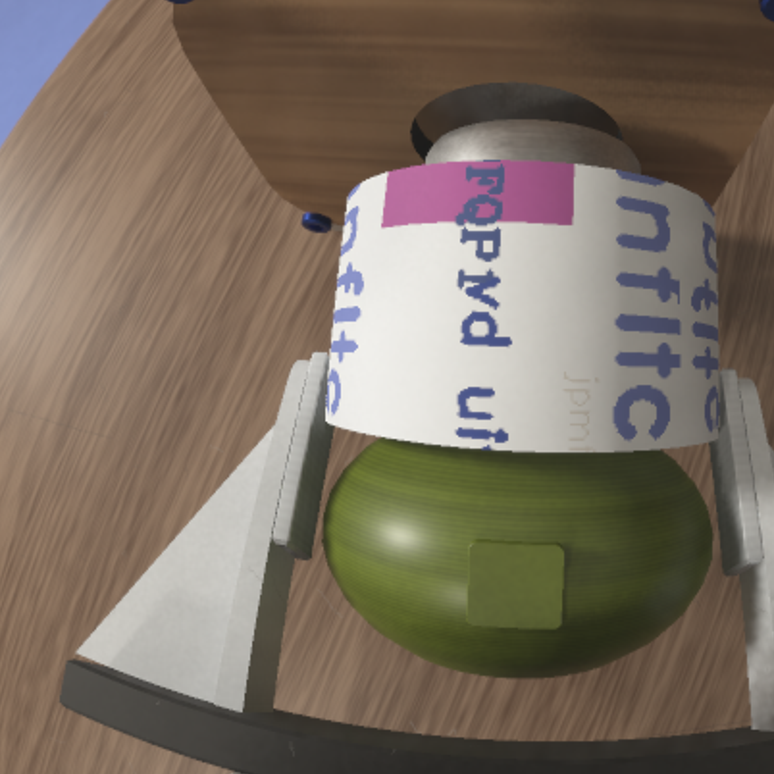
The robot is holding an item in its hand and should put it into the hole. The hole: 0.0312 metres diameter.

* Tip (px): [533, 161]
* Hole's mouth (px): [516, 145]
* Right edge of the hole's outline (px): [621, 150]
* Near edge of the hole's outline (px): [518, 82]
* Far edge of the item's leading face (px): [530, 191]
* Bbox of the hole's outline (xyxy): [410, 82, 622, 193]
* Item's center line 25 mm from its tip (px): [525, 335]
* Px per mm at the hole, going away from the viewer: 3.5
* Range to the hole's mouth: 9.5 cm
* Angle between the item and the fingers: 26°
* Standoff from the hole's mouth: 2 mm
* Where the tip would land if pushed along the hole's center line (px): [534, 146]
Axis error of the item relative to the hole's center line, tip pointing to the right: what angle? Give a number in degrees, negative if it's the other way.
0
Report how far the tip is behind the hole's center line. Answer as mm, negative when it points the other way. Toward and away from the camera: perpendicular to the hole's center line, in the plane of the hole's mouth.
0
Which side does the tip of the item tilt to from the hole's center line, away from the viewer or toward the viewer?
Toward
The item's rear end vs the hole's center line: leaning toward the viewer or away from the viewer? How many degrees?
9° away
